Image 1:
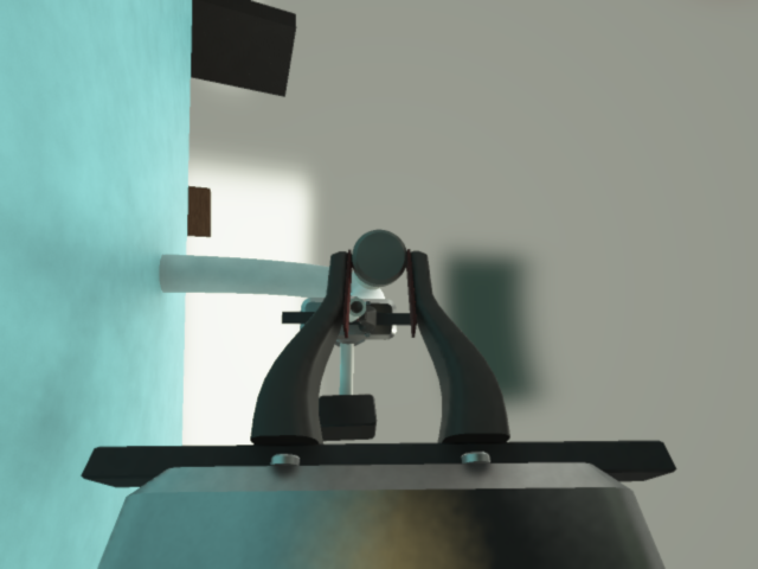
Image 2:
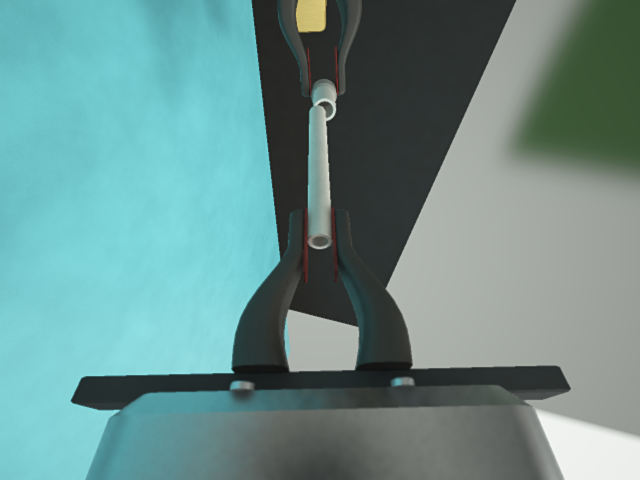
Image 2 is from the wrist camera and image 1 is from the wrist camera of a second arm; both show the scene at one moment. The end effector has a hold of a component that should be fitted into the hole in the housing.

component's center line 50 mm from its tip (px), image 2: [318, 166]
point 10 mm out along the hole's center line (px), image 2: [324, 117]
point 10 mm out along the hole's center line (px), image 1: [370, 275]
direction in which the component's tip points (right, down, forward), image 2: [-0.02, -0.78, 0.62]
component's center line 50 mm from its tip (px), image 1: [352, 312]
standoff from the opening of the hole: 2.91 cm
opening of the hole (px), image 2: [324, 110]
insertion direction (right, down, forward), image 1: [0.12, -0.12, -0.99]
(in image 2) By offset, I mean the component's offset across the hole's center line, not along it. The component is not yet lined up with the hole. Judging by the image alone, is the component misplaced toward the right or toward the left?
Toward the left
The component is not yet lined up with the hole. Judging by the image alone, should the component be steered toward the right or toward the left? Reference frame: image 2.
Toward the right
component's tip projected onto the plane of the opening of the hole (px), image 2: [317, 90]
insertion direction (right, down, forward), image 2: [-0.02, -0.78, 0.62]
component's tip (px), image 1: [356, 307]
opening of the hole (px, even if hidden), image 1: [372, 271]
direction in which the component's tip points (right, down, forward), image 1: [0.12, -0.12, -0.99]
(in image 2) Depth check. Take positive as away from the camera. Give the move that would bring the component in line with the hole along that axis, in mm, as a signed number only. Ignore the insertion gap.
+12.7
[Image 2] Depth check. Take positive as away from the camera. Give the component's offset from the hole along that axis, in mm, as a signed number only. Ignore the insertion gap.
-12.7
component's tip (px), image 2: [317, 113]
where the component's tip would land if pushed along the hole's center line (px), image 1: [360, 302]
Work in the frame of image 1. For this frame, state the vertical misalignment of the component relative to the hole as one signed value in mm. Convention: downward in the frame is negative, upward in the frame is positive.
-12.6 mm
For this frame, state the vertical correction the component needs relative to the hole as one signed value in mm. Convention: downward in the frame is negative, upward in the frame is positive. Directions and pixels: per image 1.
+12.6 mm
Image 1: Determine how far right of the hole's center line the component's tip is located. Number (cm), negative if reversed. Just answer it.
-0.49
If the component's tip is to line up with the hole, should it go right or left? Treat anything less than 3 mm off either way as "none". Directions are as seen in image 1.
right
